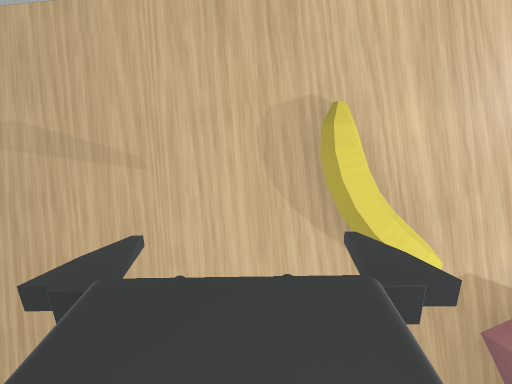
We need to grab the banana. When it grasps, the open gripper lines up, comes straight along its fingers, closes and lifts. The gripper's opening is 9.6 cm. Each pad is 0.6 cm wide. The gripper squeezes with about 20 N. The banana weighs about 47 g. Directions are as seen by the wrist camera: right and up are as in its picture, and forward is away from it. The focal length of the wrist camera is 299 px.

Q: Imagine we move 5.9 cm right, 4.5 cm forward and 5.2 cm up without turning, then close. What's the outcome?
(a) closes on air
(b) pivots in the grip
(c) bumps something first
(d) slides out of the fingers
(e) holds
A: e

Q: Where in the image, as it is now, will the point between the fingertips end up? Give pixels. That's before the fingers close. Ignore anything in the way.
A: (340, 144)

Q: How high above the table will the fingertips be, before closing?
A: 1.1 cm

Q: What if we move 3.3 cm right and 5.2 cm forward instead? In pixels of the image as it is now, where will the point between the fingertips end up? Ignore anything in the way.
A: (296, 226)

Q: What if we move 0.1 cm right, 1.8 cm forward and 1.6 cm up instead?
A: (246, 203)

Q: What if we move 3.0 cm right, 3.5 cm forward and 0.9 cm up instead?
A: (295, 215)

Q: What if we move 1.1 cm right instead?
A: (267, 238)

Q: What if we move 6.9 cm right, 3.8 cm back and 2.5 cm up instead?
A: (434, 183)

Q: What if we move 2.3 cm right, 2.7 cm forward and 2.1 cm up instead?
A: (285, 195)
